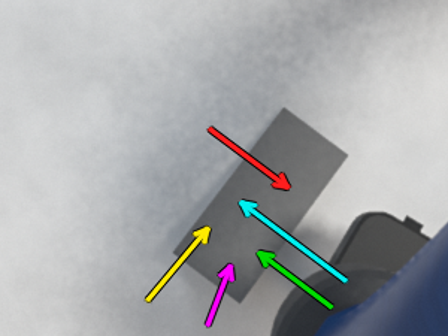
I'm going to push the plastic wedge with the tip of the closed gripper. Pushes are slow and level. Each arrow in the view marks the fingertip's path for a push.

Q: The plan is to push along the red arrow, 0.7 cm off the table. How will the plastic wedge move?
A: It slides, and turns clockwise by about 35° (seen from above).
